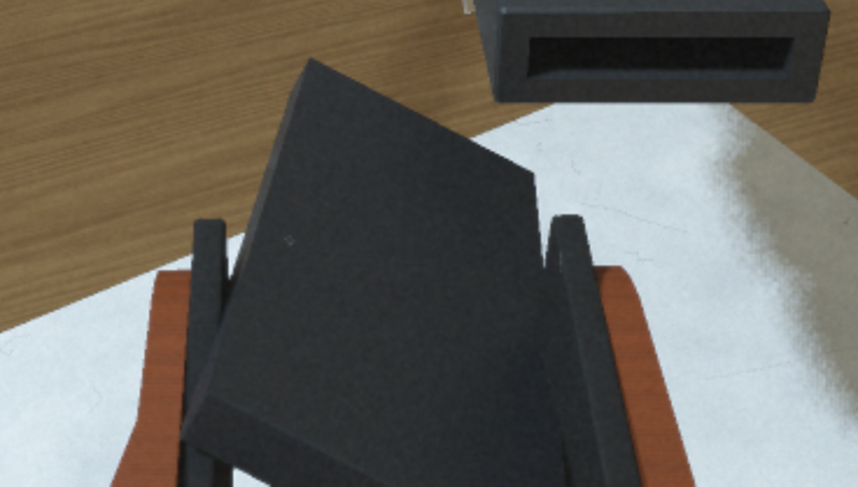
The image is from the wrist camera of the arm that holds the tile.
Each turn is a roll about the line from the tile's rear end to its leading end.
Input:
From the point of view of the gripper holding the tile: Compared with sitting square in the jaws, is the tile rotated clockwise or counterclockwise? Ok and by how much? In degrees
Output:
27.3° clockwise
